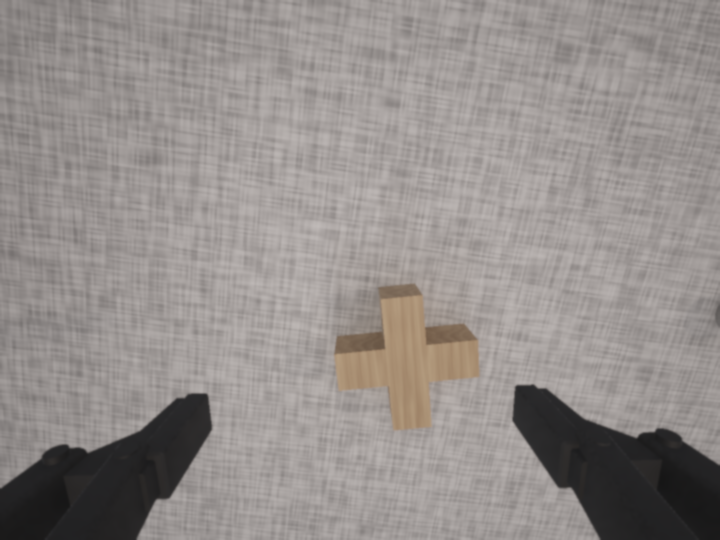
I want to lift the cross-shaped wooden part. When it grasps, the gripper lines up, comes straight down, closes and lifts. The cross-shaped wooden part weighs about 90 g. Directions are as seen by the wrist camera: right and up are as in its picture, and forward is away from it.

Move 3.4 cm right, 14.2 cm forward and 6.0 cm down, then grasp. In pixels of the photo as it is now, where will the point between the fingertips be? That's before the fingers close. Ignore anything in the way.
[409, 412]

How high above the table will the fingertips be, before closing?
3.5 cm

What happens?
The fingers miss it, and close on air.

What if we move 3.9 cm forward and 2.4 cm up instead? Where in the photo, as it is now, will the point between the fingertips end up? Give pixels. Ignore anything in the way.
[361, 309]

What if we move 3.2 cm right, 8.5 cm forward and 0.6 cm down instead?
[421, 354]
